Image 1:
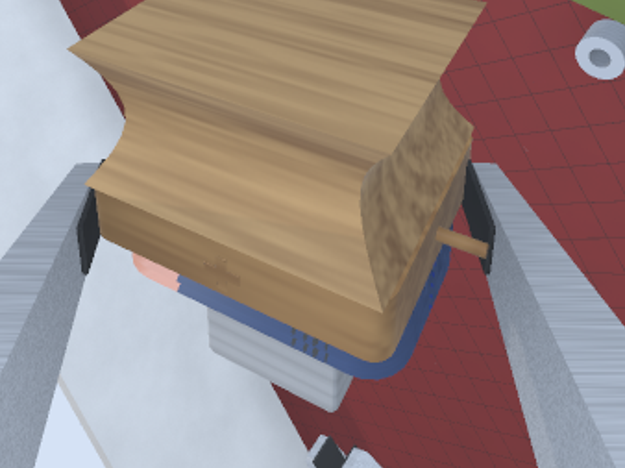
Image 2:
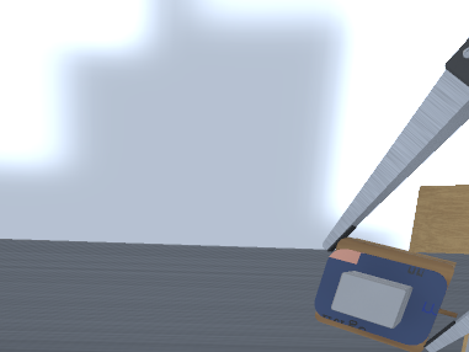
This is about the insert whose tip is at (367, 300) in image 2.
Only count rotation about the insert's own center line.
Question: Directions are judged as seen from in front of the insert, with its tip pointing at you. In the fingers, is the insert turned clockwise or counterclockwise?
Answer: counterclockwise
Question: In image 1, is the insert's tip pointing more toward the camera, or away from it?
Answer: away
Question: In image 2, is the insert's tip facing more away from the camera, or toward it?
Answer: toward
